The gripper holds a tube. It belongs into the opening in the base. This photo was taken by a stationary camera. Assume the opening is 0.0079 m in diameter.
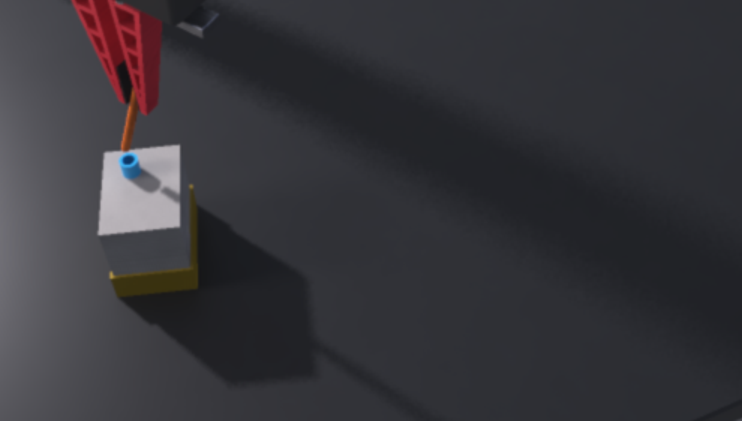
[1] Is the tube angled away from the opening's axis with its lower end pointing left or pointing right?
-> Left
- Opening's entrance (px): (128, 159)
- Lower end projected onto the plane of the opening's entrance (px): (127, 155)
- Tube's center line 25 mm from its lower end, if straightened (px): (117, 121)
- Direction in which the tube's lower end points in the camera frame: [-0.26, 0.51, 0.82]
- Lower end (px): (125, 148)
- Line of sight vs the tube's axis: 28 degrees

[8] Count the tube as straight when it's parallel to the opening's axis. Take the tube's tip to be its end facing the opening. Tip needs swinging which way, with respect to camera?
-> Toward the camera.

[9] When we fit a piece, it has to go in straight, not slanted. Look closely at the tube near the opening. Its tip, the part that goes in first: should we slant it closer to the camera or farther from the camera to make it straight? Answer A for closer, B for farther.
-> A

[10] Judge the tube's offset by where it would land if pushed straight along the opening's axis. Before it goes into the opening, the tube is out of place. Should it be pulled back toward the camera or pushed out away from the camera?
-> Pulled back

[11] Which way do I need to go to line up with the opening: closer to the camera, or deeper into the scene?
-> Closer to the camera.
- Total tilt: 21 degrees
